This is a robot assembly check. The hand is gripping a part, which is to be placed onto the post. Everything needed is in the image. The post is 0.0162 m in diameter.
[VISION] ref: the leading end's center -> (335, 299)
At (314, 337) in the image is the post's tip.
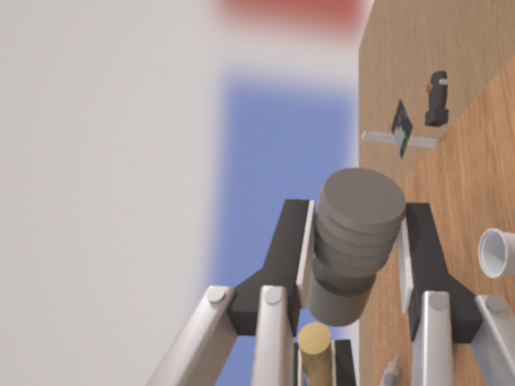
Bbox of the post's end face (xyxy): [297, 322, 330, 354]
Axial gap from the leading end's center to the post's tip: 32.7 mm
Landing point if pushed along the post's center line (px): (337, 334)
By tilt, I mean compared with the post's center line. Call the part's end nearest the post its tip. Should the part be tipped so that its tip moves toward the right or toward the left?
Its tip should move toward the right.
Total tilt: 10 degrees
